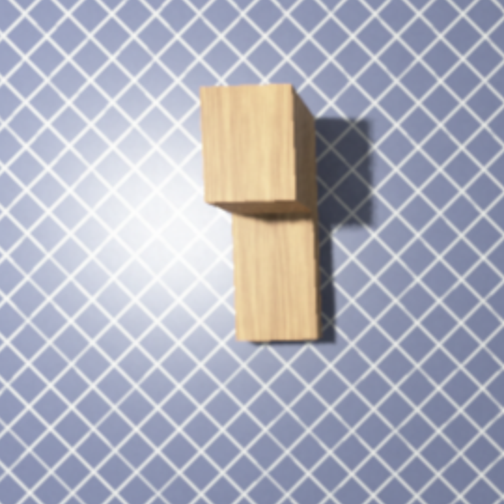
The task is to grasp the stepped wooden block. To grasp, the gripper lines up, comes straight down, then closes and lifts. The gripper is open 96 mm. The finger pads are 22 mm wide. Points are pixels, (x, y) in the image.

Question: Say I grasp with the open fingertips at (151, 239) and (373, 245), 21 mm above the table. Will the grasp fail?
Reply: Yes.
